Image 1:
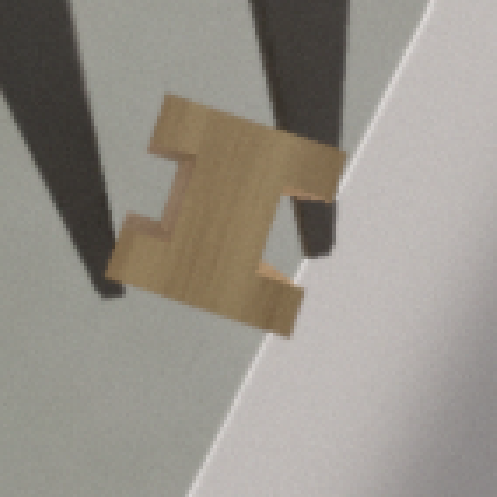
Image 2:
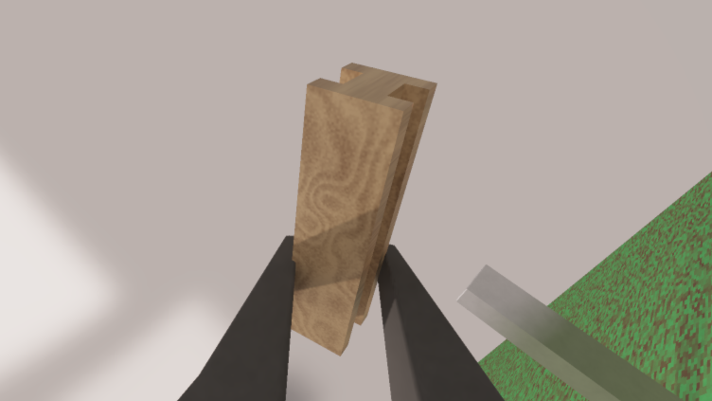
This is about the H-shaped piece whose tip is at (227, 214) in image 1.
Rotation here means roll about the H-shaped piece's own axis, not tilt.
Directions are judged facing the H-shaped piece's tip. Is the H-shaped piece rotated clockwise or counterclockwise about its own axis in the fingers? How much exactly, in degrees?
29° clockwise
